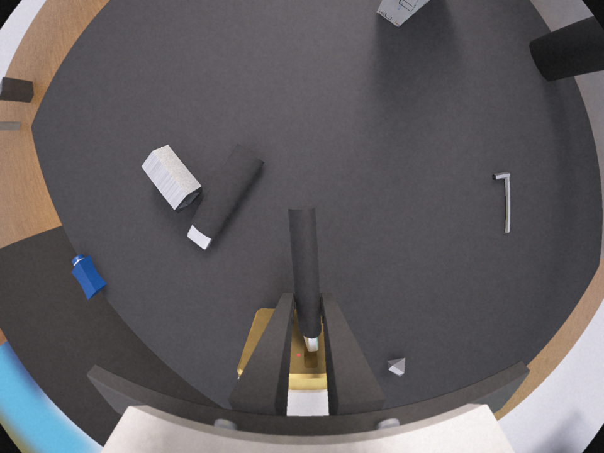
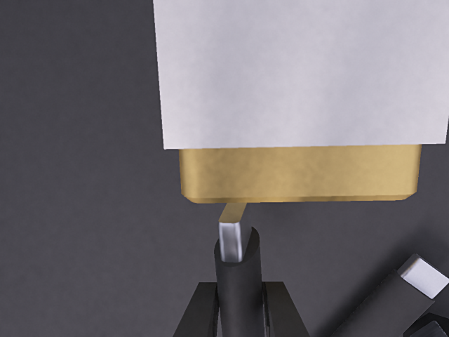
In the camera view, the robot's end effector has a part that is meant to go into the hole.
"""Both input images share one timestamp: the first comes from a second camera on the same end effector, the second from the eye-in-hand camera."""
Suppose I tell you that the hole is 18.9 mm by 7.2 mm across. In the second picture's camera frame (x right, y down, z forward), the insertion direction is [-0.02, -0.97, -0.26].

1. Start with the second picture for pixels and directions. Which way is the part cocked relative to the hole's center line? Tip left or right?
Left
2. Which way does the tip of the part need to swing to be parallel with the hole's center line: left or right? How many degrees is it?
3° right
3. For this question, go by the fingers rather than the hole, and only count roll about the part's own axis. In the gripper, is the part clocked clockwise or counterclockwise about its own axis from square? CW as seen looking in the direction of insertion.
Counterclockwise
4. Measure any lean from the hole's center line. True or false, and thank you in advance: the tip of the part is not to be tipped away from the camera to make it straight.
False
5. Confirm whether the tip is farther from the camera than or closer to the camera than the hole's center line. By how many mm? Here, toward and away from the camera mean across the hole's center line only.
3.0 mm farther
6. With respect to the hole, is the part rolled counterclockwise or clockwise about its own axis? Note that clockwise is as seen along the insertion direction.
Counterclockwise
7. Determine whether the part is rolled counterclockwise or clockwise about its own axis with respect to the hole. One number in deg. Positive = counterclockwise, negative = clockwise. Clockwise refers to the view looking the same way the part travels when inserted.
11
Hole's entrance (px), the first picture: (310, 355)
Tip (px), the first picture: (310, 341)
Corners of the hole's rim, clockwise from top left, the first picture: (304, 343), (316, 343), (317, 368), (303, 368)
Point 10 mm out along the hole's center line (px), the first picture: (310, 342)
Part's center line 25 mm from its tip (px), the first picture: (307, 301)
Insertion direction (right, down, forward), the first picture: [0.02, 0.97, 0.23]
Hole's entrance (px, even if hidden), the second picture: (233, 183)
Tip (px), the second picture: (234, 208)
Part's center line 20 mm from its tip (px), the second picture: (239, 274)
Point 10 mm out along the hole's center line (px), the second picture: (234, 221)
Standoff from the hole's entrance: 7.5 mm
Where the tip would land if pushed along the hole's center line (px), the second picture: (233, 179)
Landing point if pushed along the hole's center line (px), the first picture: (310, 351)
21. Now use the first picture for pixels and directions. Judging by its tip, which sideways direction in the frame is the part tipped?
Right
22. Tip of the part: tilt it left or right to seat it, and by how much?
Left by 3°
